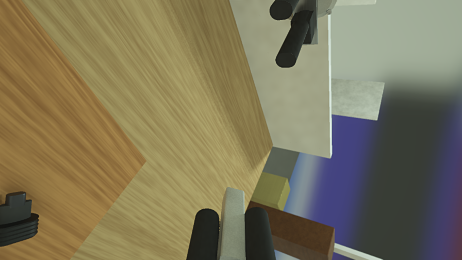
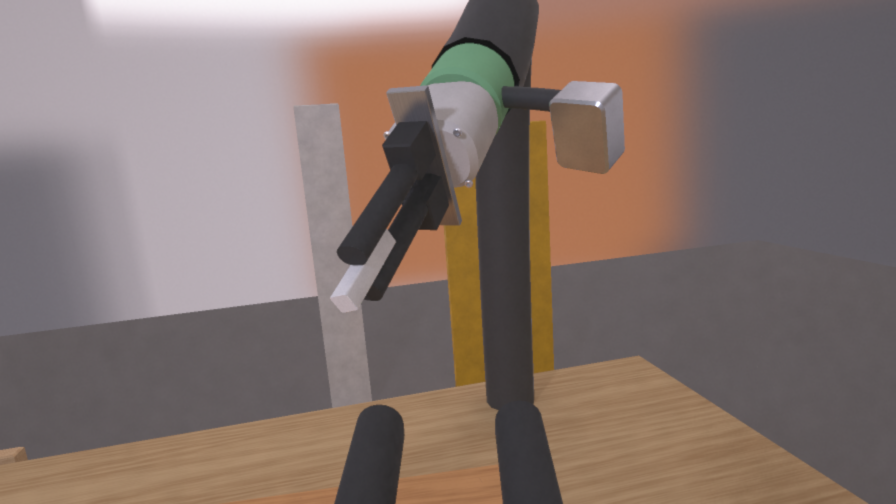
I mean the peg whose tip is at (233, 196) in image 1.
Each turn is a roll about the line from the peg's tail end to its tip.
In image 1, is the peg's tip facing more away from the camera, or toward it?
away

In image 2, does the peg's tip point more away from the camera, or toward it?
toward

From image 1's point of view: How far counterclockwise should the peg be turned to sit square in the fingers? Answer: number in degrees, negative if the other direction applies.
18

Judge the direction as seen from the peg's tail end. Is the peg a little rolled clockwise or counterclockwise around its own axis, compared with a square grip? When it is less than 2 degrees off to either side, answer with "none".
clockwise

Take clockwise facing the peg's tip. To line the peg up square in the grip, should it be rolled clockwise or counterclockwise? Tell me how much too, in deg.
18 degrees clockwise

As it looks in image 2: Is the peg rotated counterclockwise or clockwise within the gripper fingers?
counterclockwise
